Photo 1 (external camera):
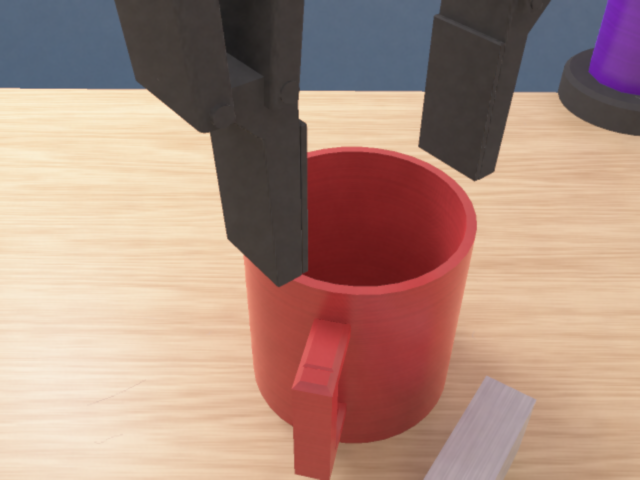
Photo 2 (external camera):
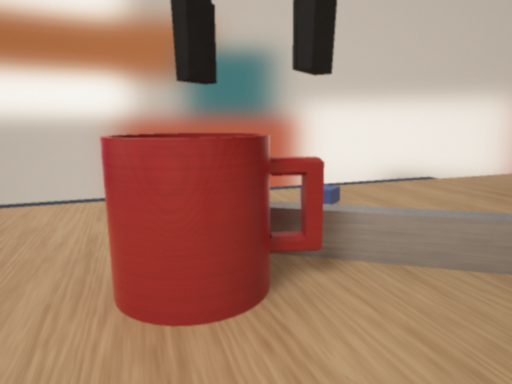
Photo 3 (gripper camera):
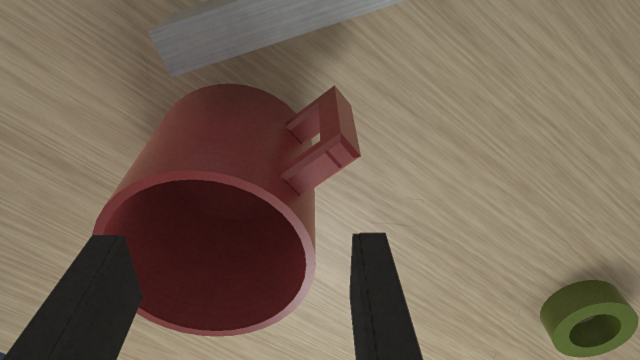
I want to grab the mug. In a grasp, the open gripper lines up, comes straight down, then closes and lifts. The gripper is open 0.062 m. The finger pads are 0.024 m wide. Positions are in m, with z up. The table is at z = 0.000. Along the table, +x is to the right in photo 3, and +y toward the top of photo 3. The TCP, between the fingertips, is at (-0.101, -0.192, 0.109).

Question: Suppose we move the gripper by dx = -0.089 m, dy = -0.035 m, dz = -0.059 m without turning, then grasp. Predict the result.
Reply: A finger hits the mug on the way in.
